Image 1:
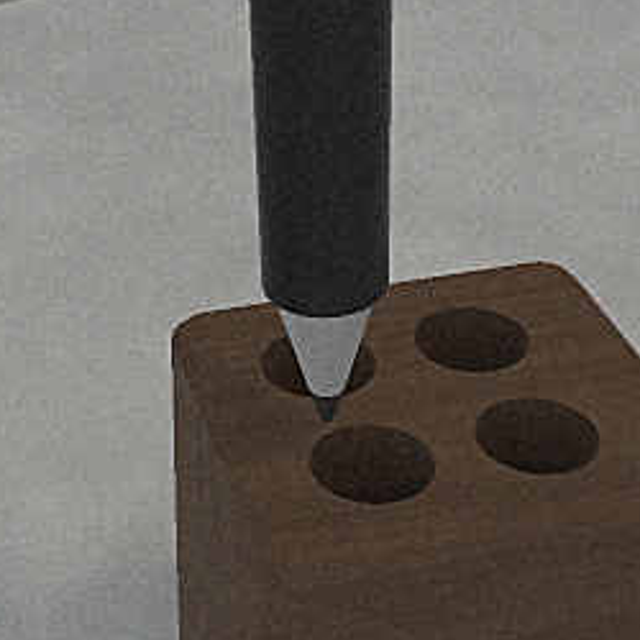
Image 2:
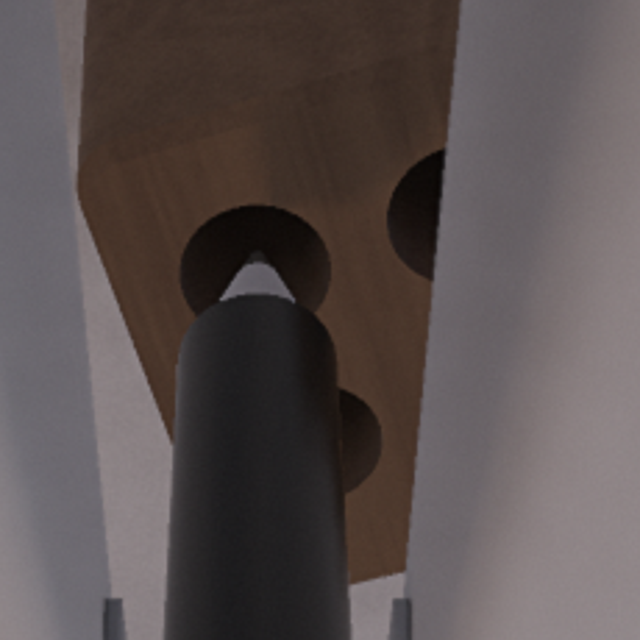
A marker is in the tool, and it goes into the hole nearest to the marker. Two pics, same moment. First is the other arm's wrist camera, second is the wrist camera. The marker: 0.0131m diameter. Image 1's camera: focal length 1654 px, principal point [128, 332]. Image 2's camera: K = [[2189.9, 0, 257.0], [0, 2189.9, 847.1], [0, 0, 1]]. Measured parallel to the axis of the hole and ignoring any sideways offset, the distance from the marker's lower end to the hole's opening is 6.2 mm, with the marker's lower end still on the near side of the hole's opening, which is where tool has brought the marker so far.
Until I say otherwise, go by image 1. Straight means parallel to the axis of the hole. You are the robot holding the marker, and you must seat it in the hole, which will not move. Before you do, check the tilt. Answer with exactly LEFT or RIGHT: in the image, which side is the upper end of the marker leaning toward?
LEFT
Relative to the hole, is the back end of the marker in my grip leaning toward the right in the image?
No
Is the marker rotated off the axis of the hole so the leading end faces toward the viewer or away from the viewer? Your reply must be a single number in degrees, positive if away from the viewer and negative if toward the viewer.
2
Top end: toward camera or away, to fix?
away
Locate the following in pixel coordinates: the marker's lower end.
[327, 418]
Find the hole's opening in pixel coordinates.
[371, 462]
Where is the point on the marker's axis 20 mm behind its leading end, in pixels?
[324, 268]
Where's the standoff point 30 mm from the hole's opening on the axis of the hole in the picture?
[386, 234]
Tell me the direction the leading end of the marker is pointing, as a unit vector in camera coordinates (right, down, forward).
[0.08, 0.80, 0.59]
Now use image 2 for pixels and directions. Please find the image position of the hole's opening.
[255, 274]
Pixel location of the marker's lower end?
[257, 258]
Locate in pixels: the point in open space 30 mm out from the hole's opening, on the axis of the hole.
[267, 464]
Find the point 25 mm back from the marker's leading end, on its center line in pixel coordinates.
[257, 407]
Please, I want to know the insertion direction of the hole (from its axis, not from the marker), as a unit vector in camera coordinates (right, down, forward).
[-0.03, -0.71, 0.71]
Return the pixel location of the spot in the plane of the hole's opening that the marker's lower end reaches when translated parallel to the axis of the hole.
[255, 222]
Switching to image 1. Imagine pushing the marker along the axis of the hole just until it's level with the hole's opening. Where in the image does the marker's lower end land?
[325, 462]
